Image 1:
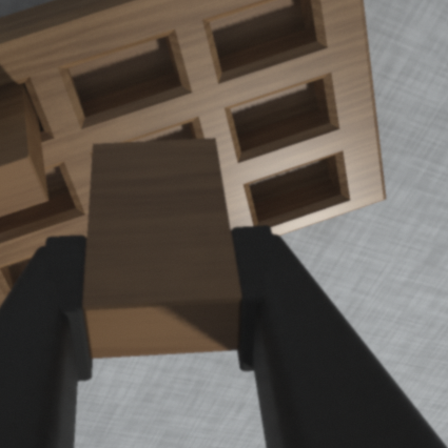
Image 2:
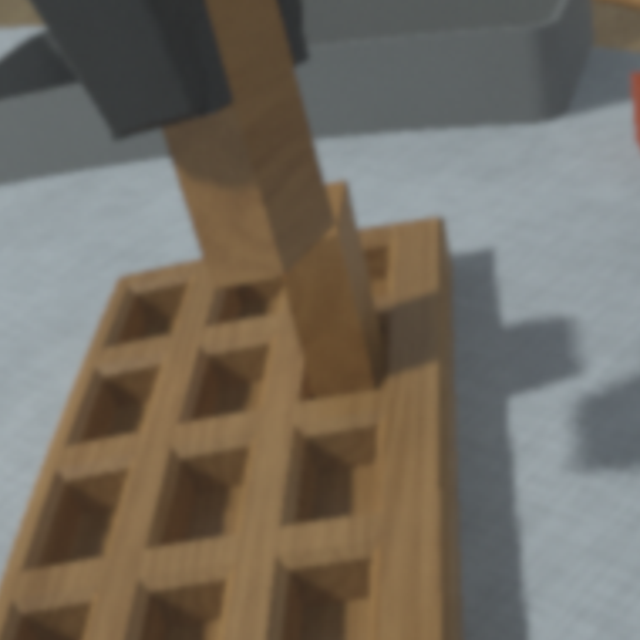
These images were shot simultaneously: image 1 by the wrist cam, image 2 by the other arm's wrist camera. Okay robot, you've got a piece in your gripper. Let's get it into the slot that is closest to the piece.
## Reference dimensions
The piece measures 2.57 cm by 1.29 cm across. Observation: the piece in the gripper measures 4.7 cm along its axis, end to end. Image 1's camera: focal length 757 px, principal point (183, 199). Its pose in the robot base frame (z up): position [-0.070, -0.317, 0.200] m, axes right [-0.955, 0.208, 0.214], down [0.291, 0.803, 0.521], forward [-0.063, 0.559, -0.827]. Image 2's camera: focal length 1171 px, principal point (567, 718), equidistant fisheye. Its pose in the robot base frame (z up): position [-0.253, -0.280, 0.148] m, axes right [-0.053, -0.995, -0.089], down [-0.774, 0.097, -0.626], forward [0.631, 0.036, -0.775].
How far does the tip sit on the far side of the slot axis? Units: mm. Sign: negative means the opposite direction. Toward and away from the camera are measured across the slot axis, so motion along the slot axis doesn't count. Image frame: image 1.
0.2
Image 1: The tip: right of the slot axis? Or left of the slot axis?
Left
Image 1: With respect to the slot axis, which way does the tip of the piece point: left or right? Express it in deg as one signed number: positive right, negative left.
10.4
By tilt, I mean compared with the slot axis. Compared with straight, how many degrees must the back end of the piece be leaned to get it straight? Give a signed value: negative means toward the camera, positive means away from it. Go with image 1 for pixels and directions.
-3.6°
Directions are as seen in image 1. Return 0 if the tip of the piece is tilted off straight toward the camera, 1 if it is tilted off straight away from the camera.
0
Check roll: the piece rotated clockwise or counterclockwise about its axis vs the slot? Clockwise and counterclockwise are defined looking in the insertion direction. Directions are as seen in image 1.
Clockwise
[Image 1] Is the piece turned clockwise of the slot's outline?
Yes.
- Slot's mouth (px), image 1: (126, 80)
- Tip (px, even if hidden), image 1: (155, 164)
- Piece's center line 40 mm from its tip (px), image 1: (162, 299)
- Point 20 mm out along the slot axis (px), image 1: (139, 112)
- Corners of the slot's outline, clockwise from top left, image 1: (67, 71), (169, 38), (183, 88), (85, 120)
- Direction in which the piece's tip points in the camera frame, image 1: [-0.06, -0.62, 0.78]
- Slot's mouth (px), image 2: (335, 465)
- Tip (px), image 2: (277, 256)
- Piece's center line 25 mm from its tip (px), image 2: (236, 118)
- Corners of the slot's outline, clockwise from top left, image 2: (302, 428), (376, 416), (371, 506), (291, 518)
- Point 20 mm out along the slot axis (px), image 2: (311, 379)
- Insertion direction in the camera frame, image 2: [0.09, 0.63, 0.77]
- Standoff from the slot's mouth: 45.3 mm
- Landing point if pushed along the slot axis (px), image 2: (334, 462)
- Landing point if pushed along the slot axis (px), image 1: (124, 81)
